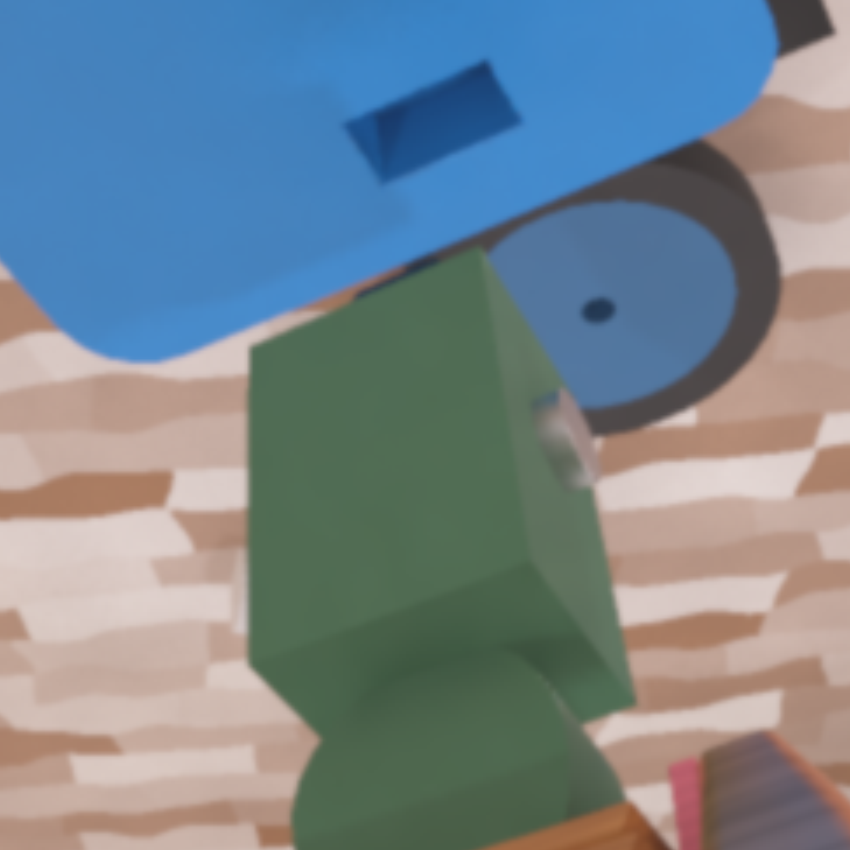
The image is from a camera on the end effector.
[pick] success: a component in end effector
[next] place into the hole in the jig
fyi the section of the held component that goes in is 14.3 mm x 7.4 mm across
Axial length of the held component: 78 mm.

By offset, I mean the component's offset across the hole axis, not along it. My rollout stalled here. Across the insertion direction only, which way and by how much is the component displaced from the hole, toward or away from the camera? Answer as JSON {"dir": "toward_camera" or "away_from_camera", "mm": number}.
{"dir": "away_from_camera", "mm": 4.6}
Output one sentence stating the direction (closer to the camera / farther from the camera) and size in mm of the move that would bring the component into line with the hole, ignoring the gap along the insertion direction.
Move it 4.6 mm closer to the camera.
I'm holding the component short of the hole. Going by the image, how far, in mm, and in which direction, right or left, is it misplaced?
4.5 mm, left
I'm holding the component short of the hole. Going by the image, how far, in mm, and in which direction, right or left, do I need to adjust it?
4.5 mm, right
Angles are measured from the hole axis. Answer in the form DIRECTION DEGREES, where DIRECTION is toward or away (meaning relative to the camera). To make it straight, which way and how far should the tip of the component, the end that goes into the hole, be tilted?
toward 3
